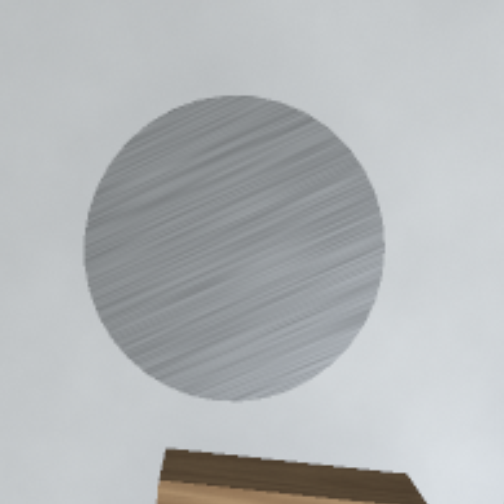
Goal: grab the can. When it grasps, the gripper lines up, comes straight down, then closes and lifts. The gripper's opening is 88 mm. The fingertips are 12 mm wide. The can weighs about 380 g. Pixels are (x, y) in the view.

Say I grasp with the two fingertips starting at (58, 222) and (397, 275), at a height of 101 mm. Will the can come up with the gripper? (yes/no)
yes
